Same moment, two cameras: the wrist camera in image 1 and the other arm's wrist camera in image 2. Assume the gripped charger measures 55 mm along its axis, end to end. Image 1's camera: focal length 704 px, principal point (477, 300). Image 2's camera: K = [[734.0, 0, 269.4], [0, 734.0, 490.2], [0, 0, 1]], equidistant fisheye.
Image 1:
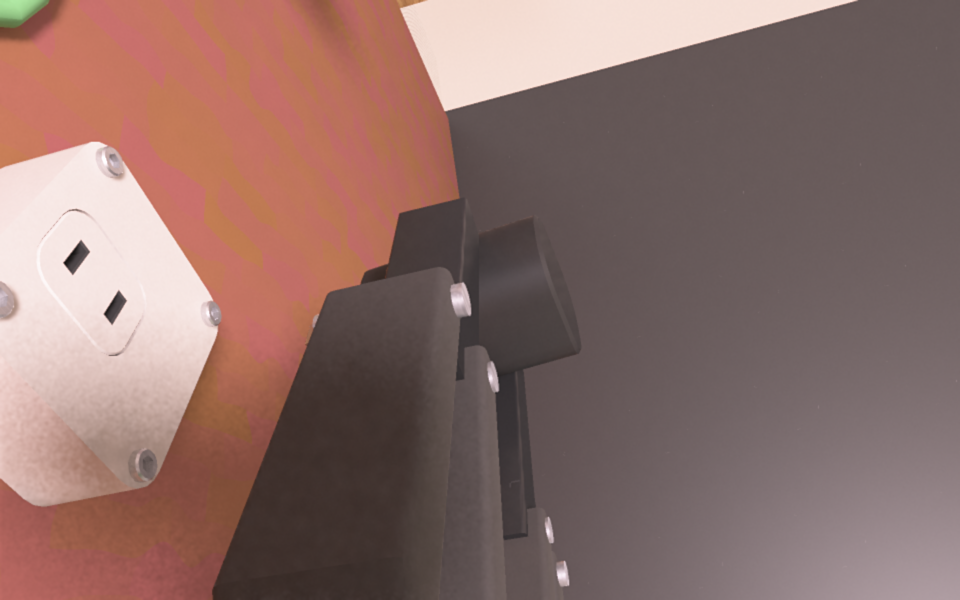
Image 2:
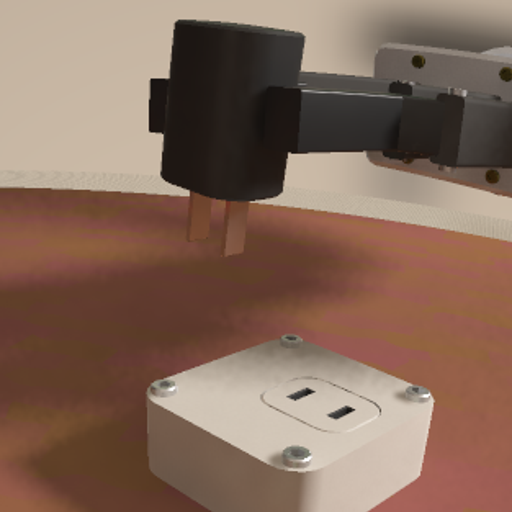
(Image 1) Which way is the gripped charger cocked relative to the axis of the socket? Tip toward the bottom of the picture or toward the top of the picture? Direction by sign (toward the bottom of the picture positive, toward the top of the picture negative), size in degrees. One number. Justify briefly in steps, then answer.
Tip at (322, 356)
50 mm back along its center line: (536, 291)
If it were straight, that would be at (542, 309)
The difference has a component of 19.6 px toward the top of the picture
At about 4.78 px/mm, that's 19.6 / 4.78 = 4.1 mm
Its back end leans asin(4.1 / 50) = 5° that way, so its tip points toward the bottom of the picture
Final answer: 5
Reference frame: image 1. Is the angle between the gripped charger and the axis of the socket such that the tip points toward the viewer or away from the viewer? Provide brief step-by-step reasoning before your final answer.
Tip at (322, 356)
50 mm back along its center line: (536, 291)
If it were straight, that would be at (542, 309)
The difference has a component of 1.4 px toward the viewer
At about 0.49 px/mm, that's 1.4 / 0.49 = 2.9 mm
Its back end leans asin(2.9 / 50) = 3° that way, so its tip points away from the viewer
Final answer: away
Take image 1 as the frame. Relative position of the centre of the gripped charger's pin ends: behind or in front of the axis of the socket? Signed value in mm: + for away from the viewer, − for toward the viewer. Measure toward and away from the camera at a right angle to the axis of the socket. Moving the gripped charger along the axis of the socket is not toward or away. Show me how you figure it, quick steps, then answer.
Image 1: tip at (322, 356), socket at (96, 282)
Image 2: tip at (213, 247), socket at (320, 403)
Let g be the gap along the axis, d the offset away from image 1's camera, and s the offset downward in image 1
s ≈ 25.5 mm
In image 1 it looks 37.8 mm out along the axis: 0.81 g + 0.59 d - 0.06 s = 37.8
In image 2 it looks -29.9 mm across the axis (right is positive): -0.95 d - 0.32 s = -29.9
Solving: g = 31.9 mm, d = 22.9 mm
Final answer: 22.9
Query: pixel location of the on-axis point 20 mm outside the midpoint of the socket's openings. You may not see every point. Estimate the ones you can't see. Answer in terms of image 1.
(188, 259)
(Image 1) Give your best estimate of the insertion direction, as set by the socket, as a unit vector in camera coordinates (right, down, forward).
[-0.96, 0.21, 0.16]
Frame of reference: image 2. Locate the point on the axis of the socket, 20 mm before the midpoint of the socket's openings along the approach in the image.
(328, 326)
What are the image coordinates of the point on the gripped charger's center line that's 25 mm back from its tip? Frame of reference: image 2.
(224, 149)
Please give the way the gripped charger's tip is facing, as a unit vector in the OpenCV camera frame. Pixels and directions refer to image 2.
[-0.13, 0.78, 0.61]
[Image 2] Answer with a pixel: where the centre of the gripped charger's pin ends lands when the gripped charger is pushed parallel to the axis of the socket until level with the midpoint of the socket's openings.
(210, 363)
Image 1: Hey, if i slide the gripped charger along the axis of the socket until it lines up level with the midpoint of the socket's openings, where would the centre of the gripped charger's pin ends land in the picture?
(192, 385)
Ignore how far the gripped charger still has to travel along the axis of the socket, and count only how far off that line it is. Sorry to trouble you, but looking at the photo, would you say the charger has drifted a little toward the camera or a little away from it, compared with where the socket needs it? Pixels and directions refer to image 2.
away
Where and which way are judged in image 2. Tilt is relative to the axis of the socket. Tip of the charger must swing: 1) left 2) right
2
